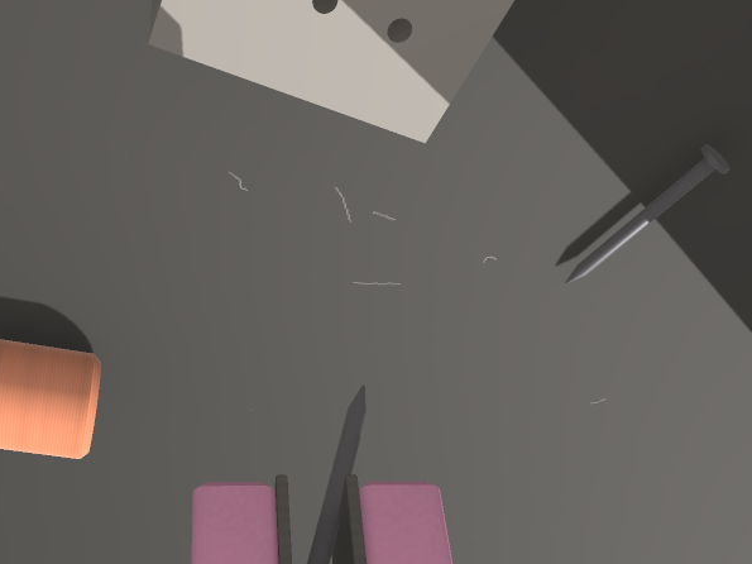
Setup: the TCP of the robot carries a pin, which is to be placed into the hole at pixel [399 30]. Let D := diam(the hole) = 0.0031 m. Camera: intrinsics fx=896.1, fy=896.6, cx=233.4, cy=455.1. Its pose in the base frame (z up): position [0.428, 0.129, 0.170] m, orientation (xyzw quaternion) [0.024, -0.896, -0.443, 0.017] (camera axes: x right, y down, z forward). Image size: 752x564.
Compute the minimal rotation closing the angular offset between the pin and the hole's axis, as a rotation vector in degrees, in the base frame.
[14, -16, 0]
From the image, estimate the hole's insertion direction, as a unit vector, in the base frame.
[0.00, 0.00, -1.00]
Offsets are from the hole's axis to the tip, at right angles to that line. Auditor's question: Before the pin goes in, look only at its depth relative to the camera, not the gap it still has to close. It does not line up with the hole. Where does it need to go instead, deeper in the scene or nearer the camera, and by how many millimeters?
Nearer the camera, 34.2 mm
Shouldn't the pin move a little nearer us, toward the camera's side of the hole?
Yes
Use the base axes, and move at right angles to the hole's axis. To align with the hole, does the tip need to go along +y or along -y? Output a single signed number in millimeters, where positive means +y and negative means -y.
-36.3
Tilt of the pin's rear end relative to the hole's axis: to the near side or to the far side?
Far side
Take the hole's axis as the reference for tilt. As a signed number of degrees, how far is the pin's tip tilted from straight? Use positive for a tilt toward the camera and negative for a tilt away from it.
+9°
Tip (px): [363, 385]
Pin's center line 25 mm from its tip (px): [320, 553]
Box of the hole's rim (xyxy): [387, 18, 412, 42]
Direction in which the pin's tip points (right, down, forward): [0.27, -0.88, 0.39]
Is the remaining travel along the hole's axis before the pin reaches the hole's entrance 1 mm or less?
No
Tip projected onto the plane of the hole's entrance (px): [347, 260]
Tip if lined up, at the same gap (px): [430, 156]
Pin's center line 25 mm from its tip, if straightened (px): [383, 540]
